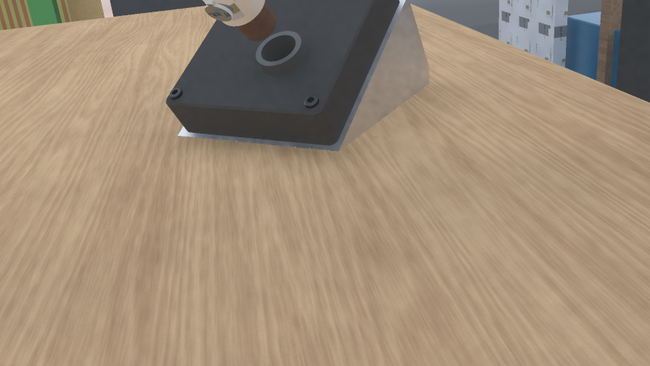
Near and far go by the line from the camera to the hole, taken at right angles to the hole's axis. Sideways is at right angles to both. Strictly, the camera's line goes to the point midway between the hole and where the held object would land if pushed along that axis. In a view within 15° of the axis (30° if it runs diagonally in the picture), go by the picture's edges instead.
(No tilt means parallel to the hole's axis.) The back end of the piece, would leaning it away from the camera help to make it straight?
Yes
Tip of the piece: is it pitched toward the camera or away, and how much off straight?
Away, 15.4°
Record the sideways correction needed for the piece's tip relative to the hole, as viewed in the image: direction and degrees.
Left, 8.0°
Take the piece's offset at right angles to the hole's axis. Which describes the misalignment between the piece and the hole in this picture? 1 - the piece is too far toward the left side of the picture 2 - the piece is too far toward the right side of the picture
1
